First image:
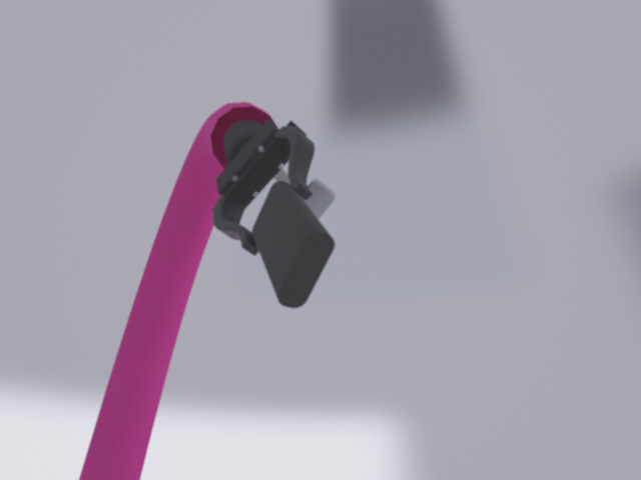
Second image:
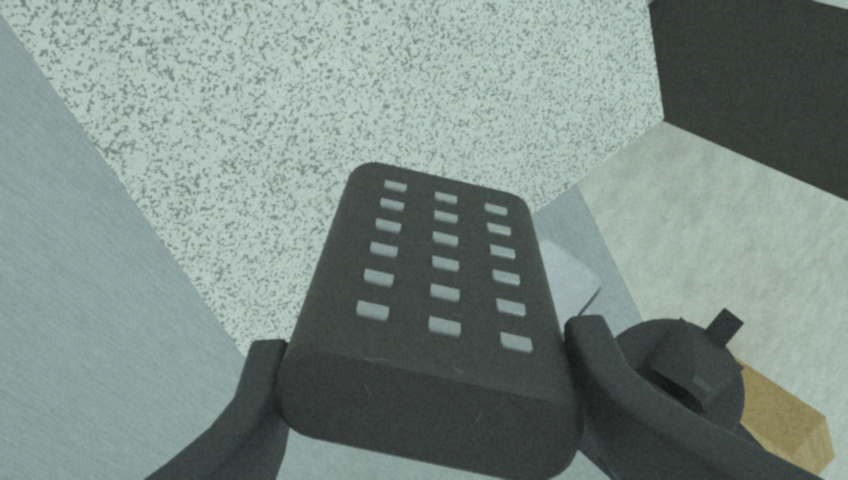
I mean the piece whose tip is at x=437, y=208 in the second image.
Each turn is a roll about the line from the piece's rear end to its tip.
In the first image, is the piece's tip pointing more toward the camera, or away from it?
toward
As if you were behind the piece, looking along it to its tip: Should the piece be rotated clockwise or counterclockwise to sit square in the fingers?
counterclockwise
